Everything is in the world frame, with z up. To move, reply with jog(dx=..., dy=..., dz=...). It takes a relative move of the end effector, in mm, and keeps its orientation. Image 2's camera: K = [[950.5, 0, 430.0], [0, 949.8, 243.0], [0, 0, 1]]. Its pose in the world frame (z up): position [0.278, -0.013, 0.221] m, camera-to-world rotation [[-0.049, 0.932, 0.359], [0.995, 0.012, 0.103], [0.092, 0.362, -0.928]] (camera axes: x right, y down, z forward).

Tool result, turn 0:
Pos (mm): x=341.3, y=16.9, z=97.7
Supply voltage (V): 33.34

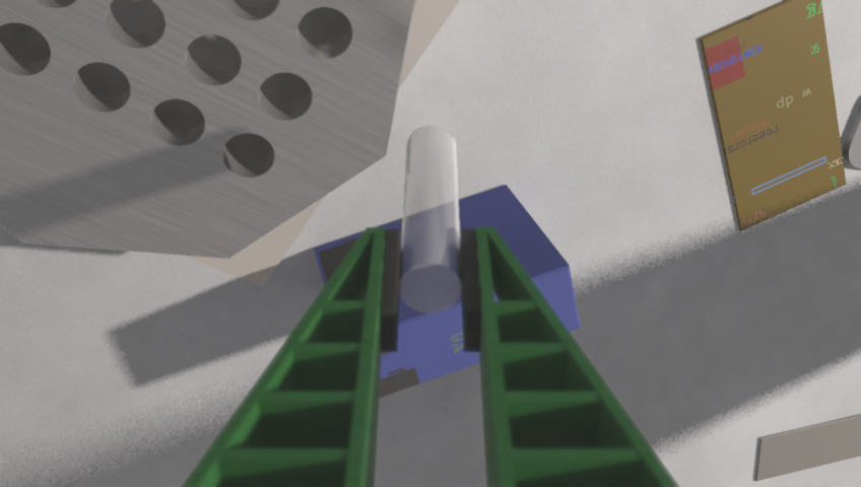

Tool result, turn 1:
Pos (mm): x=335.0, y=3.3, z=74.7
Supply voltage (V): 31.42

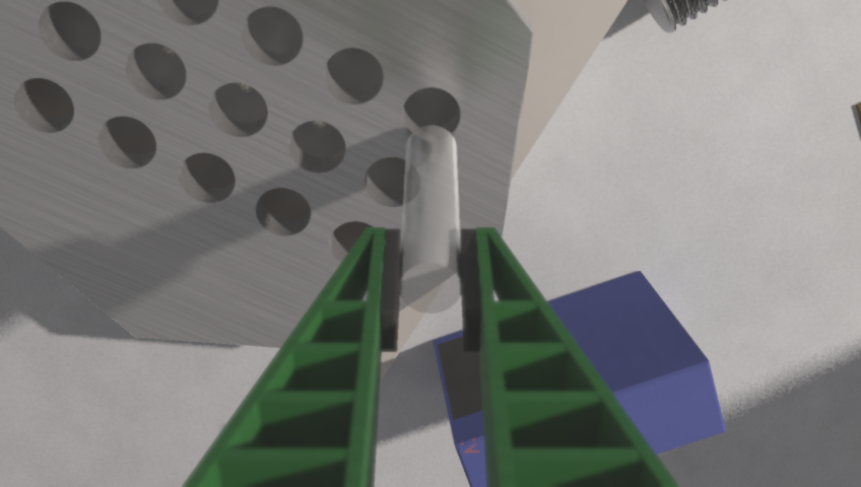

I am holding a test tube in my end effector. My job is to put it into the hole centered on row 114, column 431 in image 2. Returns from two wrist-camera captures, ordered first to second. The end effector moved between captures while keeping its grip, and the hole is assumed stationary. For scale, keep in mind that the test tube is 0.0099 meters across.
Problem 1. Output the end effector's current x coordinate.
335.0
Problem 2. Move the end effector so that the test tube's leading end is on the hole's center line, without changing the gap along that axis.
jog(dx=-5.2, dy=-0.3, dz=0.9)
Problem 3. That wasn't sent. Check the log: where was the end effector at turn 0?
x=341.3, y=16.9, z=97.7
